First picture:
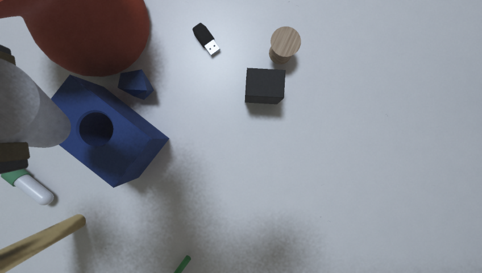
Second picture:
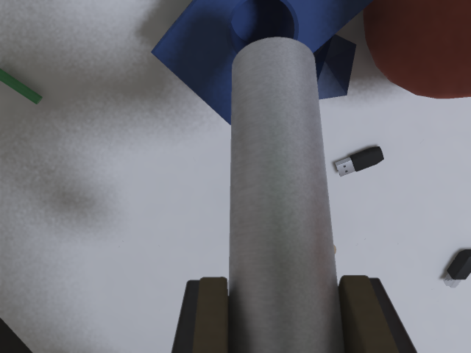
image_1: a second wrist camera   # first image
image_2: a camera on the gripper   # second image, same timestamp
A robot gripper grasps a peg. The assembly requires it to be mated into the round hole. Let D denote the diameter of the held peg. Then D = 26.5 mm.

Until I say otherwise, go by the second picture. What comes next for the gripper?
Tilt the peg's back end 32° toward the top of the picture, pivoting on its tip. Then push it straight in.
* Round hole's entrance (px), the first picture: [94, 129]
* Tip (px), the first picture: [44, 126]
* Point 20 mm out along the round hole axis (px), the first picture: [77, 128]
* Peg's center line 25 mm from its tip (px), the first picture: [34, 122]
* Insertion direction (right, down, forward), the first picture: [0.00, 0.00, 1.00]
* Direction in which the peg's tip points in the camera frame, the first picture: [-0.53, 0.06, 0.84]
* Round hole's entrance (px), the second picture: [262, 33]
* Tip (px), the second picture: [272, 68]
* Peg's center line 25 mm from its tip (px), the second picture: [275, 138]
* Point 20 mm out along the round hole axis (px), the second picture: [266, 45]
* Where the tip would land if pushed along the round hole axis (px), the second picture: [261, 34]
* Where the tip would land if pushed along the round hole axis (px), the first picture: [95, 129]
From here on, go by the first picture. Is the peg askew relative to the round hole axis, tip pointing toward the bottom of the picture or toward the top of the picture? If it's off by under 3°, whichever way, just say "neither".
Down
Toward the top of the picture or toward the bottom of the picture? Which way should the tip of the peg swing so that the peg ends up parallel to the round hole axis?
Up
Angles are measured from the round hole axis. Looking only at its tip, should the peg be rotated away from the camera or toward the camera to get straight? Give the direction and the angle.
Toward the camera, 32°
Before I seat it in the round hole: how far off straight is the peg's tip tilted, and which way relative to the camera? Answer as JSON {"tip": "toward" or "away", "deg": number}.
{"tip": "away", "deg": 32}
